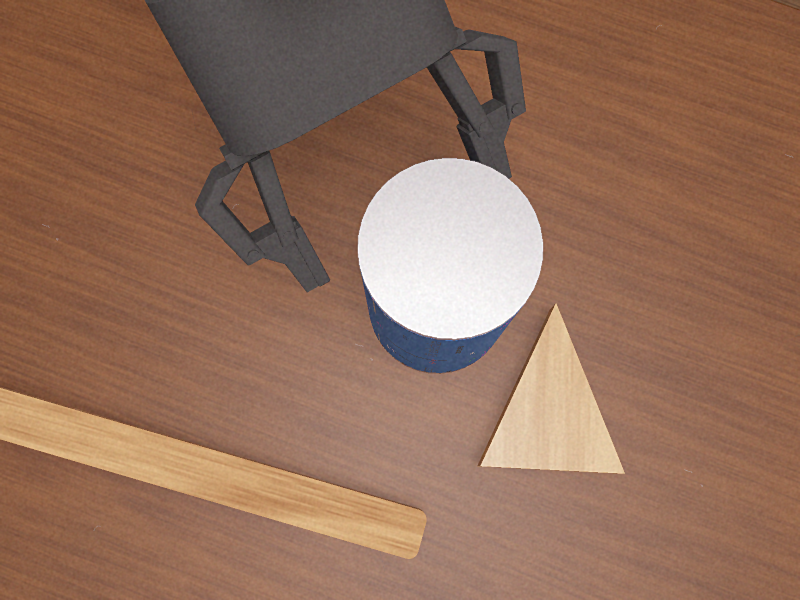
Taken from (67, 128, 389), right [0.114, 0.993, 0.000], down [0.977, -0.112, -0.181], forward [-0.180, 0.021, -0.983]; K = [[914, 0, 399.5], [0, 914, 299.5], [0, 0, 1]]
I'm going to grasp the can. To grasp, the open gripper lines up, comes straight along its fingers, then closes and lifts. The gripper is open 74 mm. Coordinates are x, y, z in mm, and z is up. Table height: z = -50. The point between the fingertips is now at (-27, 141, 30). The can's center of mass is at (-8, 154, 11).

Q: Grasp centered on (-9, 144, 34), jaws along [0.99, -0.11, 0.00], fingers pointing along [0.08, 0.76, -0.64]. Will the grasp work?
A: Yes
